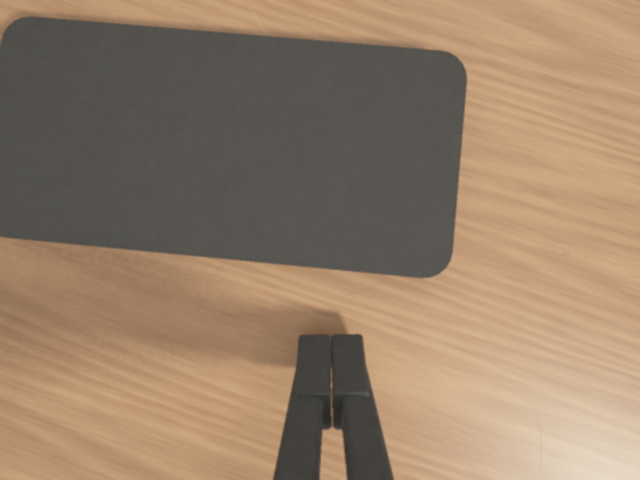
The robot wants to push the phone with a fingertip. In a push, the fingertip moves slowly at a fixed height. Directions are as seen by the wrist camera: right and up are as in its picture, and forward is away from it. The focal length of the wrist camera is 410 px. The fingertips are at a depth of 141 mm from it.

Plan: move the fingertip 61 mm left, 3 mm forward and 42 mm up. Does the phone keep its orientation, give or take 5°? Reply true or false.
false

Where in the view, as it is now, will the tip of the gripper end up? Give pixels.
(155, 229)

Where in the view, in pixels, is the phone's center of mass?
(225, 147)

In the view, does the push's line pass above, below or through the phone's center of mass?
Below it
